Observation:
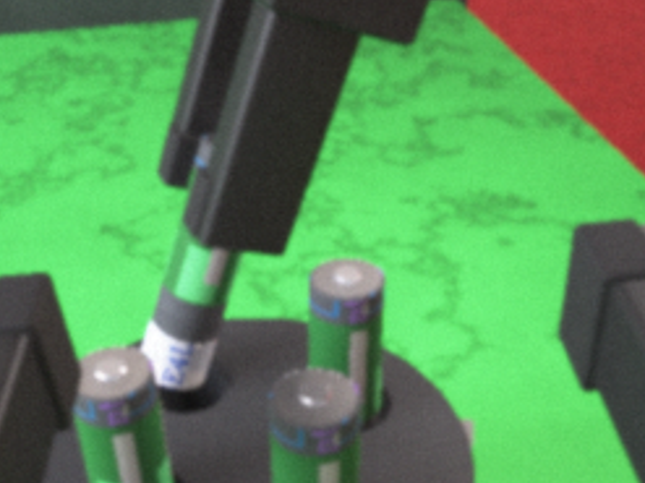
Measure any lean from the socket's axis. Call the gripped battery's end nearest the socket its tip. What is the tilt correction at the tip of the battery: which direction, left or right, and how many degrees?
Right, 21°
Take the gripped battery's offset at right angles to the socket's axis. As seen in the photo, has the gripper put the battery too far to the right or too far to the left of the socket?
It has put it too far to the left.
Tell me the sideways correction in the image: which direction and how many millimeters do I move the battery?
Right, 4.1 mm
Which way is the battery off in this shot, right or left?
It's off to the left.
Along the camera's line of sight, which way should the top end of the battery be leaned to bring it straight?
Toward the camera
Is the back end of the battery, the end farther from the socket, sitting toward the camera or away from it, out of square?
Away from it
